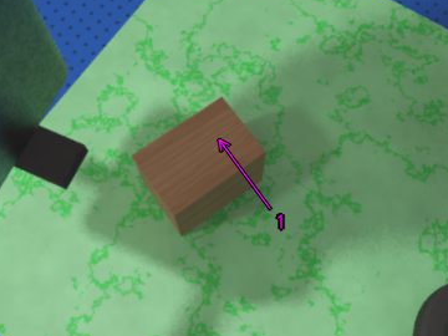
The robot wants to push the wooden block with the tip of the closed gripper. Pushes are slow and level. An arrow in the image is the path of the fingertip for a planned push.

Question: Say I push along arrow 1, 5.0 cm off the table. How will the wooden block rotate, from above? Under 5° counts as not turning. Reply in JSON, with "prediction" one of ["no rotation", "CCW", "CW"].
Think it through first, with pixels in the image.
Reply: The push goes from (270, 208) to (219, 139).
In the image, it goes mostly up.
The center of mass is at (201, 168). Projected to the push's height, it's at (199, 159).
The push's line passes right of the center of mass.
Pushing up, right of the center of mass, turns it counterclockwise.
Answer: {"prediction": "CCW"}
